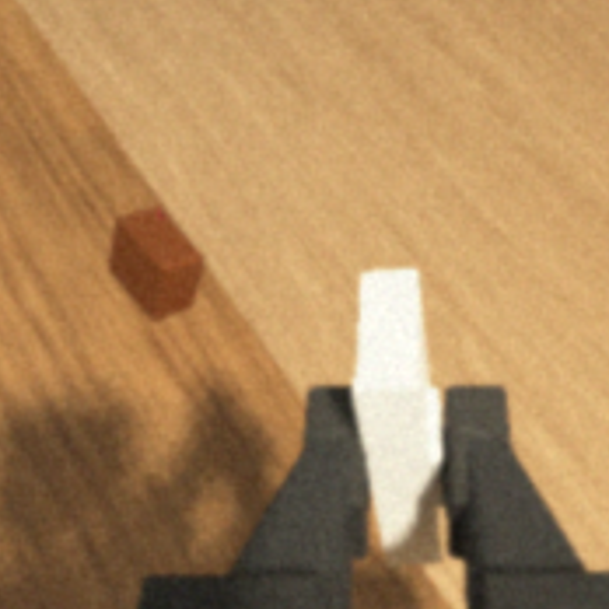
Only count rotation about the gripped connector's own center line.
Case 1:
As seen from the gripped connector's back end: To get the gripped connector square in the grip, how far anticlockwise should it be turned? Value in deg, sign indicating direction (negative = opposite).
-5
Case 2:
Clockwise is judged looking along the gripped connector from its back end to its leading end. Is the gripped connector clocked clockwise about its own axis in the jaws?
no
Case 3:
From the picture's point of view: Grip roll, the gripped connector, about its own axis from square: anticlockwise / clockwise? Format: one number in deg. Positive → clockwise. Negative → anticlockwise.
-5
